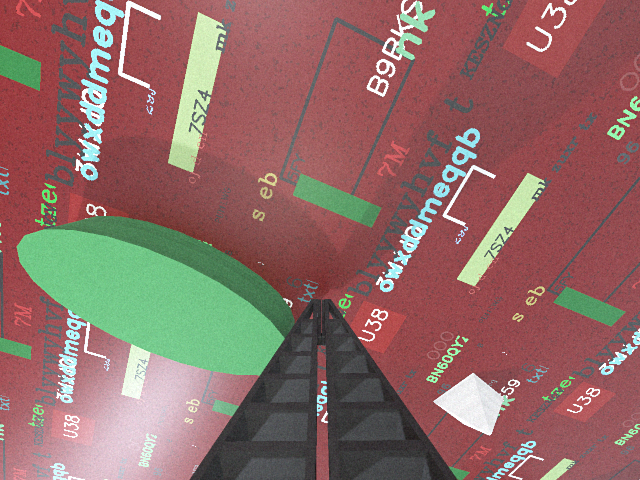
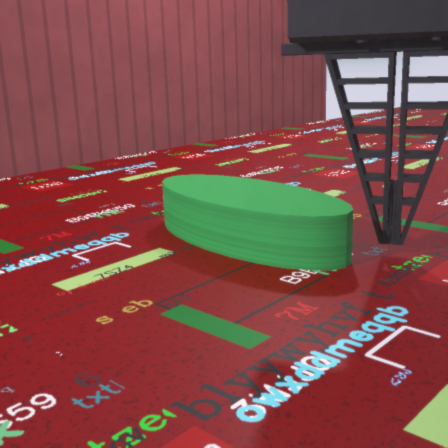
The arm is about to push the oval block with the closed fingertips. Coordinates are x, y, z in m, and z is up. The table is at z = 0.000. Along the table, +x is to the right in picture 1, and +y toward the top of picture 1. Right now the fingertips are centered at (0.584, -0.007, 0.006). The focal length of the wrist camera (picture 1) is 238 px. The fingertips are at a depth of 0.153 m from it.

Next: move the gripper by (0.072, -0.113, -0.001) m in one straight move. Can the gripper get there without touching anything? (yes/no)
yes

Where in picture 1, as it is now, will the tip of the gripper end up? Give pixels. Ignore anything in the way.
(411, 424)

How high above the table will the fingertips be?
0.006 m

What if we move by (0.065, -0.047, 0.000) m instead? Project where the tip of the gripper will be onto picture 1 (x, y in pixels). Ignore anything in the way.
(412, 360)
